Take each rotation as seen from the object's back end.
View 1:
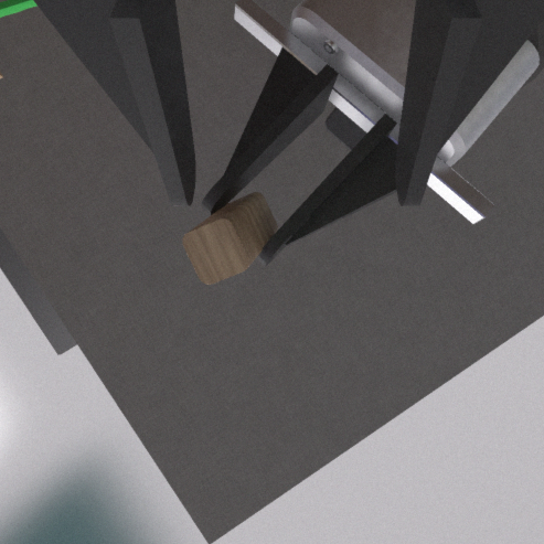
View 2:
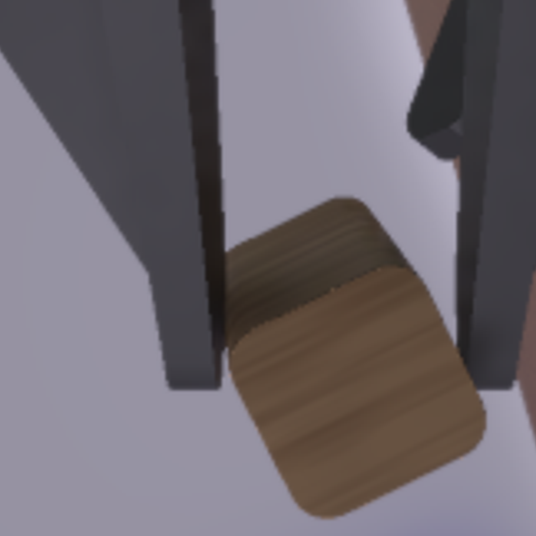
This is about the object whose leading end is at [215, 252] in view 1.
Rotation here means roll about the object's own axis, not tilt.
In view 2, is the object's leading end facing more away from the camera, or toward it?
away
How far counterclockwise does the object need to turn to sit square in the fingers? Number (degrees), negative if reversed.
-26
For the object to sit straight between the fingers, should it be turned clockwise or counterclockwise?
clockwise
